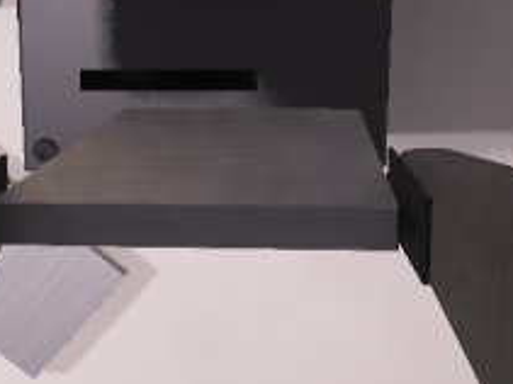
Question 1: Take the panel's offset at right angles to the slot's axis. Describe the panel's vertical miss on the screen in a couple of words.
Too far up
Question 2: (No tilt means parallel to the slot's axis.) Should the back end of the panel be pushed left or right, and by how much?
Right, 6°
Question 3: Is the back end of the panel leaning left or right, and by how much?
Left, 6°
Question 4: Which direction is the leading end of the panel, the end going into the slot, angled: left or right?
right
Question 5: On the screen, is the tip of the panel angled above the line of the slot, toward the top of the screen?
No
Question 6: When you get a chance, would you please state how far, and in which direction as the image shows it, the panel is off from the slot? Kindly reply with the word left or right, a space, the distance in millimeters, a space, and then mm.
right 14 mm
